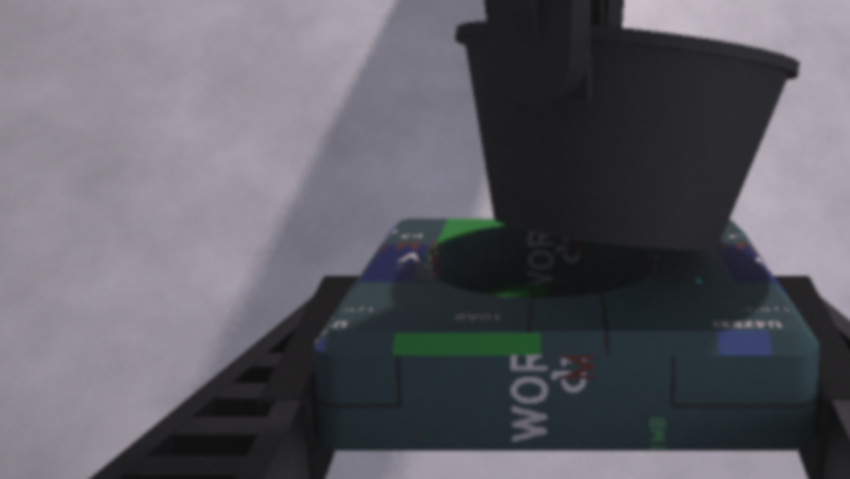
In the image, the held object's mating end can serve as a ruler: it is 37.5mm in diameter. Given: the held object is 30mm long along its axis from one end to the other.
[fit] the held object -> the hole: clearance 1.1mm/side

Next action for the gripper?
Swing the held object's rear end 6 degrees to the left and 11 degrees nearer to the camera, pivoting on its leading end. Move the held object 1.06 cm to the left and 0.11 cm further from the camera. Then guide it straight in.
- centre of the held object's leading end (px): (605, 230)
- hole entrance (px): (542, 255)
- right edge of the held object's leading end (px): (717, 242)
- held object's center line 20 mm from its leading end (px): (618, 110)
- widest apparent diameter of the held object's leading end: 226 px
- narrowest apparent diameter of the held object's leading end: 23 px
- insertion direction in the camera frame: [0.00, 0.98, 0.18]
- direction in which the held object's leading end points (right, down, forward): [-0.11, 0.99, 0.00]
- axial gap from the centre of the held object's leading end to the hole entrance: 0.48 cm
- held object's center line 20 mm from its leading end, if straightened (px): (606, 111)
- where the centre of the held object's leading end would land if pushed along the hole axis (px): (605, 258)
